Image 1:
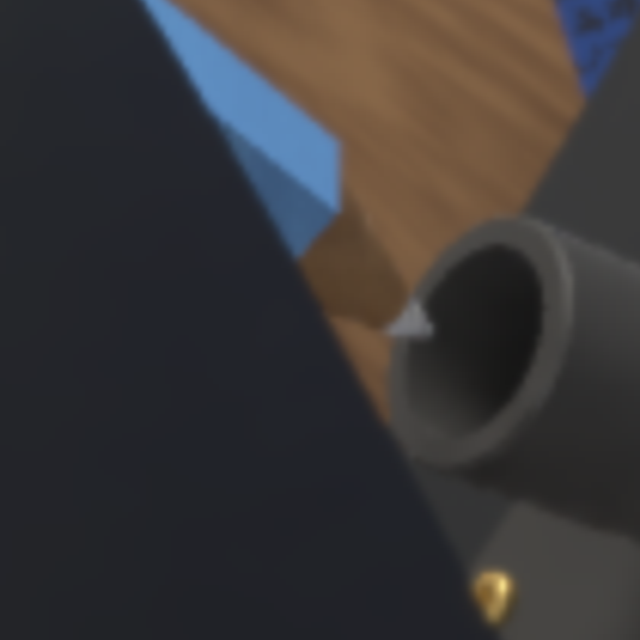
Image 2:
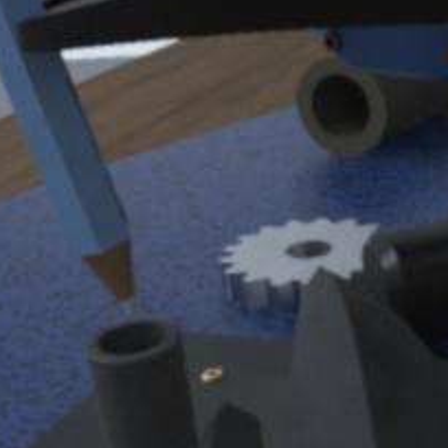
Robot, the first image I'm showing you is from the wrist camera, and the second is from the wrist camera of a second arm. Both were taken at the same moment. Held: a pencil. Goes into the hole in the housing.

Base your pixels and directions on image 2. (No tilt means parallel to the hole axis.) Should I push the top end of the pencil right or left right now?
Right
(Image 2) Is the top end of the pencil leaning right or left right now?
Left
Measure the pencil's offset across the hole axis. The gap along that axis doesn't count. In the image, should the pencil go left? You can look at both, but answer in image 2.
Yes
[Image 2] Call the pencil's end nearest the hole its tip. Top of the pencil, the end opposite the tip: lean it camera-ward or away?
Camera-ward
